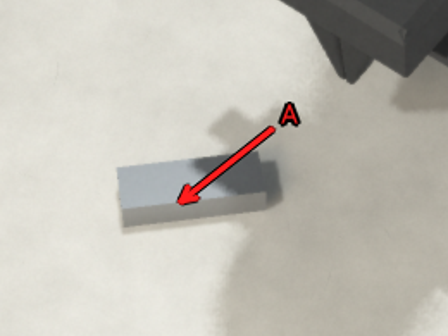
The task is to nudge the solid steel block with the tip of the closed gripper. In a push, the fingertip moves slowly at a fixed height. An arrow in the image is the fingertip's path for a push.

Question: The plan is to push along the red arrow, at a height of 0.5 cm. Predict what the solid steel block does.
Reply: It slides, and turns clockwise by about 45° (seen from above).
